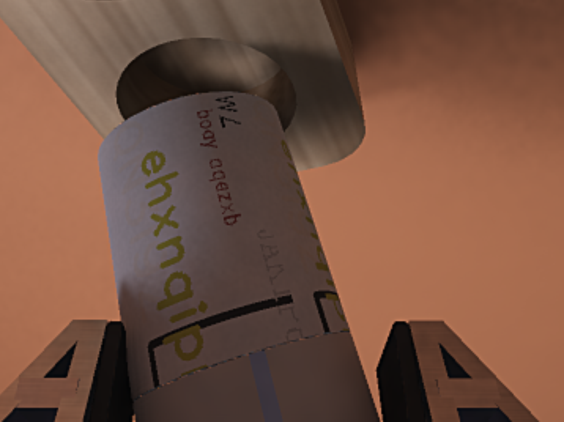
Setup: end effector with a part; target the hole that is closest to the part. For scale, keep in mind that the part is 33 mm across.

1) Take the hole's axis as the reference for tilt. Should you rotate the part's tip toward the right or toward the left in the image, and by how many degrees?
Toward the right, 18°

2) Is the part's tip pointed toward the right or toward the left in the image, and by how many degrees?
Toward the left, 18°

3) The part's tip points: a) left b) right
a

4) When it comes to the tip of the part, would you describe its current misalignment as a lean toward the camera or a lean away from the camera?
Toward

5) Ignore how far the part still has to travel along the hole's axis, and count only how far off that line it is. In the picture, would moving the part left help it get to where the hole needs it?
No

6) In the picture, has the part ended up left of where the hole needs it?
Yes

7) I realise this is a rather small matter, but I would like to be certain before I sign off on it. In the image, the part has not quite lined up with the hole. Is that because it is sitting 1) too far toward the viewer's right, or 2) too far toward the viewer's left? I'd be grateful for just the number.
2
